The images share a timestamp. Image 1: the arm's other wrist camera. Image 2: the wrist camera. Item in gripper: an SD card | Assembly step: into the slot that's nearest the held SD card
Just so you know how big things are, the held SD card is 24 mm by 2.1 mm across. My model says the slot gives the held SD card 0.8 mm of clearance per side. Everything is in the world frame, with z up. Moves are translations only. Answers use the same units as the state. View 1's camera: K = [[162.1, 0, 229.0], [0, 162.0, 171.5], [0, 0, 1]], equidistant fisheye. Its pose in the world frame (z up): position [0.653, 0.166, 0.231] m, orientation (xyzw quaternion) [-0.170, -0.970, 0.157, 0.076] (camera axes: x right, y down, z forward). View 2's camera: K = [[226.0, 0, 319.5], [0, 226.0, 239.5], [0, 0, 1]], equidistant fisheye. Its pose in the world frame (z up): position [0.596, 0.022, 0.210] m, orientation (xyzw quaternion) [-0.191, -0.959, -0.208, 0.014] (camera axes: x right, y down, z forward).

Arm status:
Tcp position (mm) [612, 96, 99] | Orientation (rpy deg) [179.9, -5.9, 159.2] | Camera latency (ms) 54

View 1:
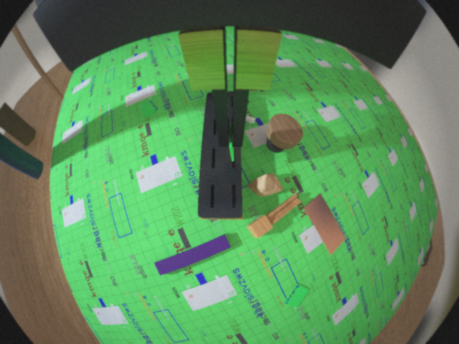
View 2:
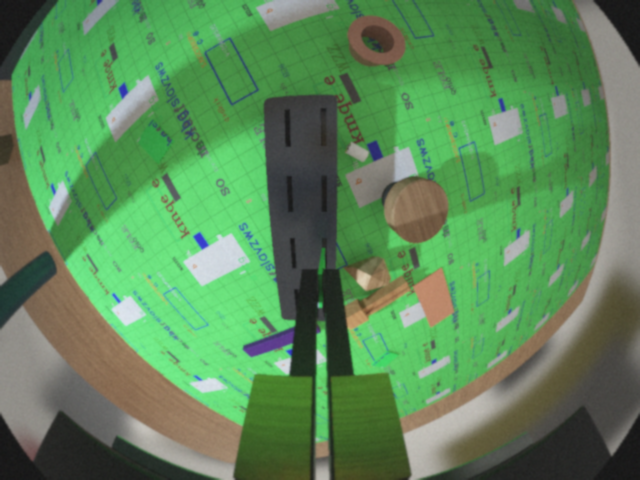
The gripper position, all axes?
[612, 96, 99]
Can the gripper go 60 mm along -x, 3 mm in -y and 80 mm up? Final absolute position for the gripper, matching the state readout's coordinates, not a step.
[552, 93, 179]
